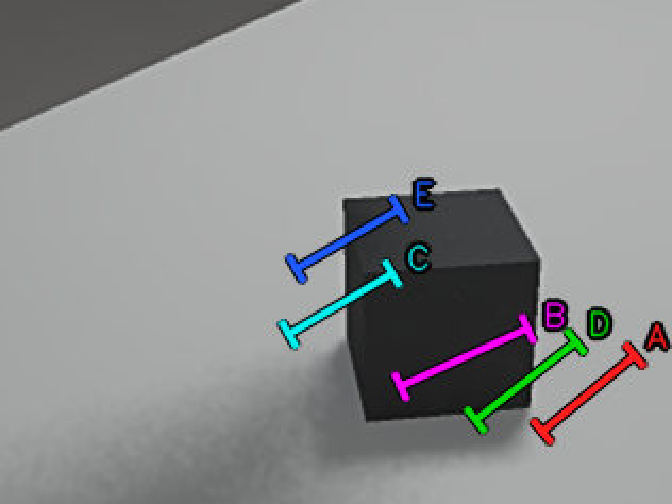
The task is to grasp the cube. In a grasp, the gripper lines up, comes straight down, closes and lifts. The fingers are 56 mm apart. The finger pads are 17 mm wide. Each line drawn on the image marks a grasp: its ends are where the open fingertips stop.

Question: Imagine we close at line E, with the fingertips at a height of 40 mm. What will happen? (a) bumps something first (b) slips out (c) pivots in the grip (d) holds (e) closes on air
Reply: b
